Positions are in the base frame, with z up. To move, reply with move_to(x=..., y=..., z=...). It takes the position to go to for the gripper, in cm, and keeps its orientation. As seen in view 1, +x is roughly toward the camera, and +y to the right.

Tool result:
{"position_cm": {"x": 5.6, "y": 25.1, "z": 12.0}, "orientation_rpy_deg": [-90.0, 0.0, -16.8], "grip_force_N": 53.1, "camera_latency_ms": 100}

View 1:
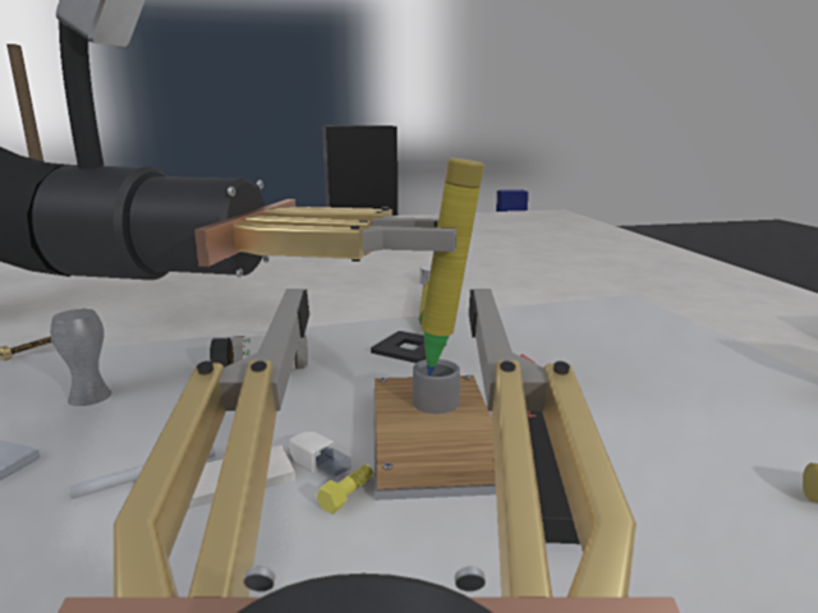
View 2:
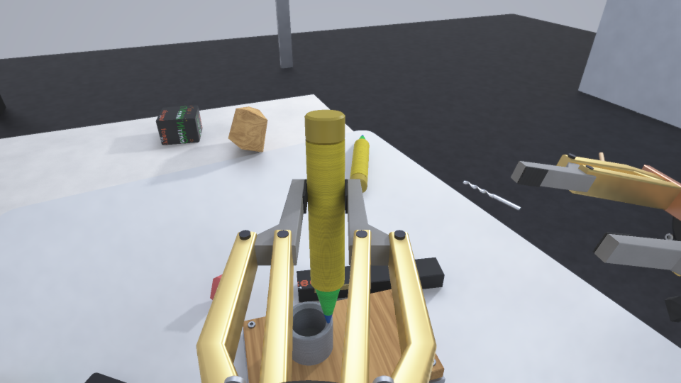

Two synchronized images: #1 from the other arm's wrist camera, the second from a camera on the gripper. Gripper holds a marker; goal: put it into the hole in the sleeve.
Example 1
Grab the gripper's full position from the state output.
{"x": 5.6, "y": 25.1, "z": 12.0}
